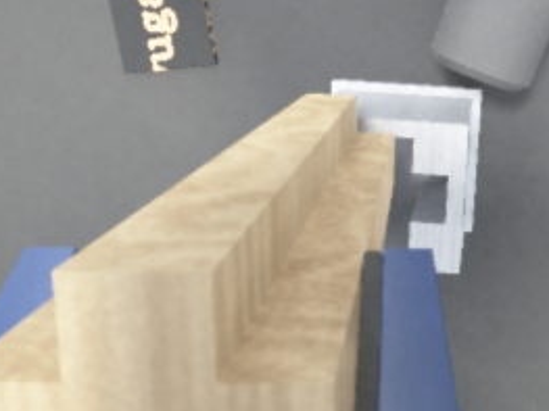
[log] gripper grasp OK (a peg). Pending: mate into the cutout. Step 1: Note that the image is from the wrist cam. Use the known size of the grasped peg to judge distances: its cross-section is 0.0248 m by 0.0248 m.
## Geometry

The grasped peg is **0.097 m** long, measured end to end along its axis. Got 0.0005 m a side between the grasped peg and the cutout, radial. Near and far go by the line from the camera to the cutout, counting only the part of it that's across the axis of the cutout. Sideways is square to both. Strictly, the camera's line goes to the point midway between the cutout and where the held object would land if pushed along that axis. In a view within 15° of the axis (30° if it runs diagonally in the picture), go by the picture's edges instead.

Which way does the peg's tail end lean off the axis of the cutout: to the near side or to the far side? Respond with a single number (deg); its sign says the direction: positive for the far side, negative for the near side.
-6
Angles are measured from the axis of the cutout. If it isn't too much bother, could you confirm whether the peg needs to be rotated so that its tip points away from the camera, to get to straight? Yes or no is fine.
No
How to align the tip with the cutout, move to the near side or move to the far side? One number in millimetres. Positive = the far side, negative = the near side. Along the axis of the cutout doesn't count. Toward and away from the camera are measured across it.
3.0
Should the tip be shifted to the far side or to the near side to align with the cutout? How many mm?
Far side, 3.0 mm
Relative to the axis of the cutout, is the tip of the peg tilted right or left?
Left
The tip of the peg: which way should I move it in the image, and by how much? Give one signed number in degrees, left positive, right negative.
-3°
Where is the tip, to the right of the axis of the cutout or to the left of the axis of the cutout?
Left
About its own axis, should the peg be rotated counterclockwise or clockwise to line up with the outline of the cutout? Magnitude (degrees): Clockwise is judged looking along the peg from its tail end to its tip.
Clockwise, 2°
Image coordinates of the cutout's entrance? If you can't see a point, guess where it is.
(385, 195)
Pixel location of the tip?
(332, 155)
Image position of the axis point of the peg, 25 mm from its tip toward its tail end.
(313, 186)
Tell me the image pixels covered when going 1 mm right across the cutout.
4.8
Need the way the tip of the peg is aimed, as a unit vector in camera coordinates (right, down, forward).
[-0.01, -0.18, 0.98]
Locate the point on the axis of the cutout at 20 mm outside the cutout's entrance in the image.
(369, 231)
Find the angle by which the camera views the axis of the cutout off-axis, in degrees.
21°
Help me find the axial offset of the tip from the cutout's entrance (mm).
4.5 mm
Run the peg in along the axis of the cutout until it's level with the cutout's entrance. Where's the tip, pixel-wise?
(337, 150)
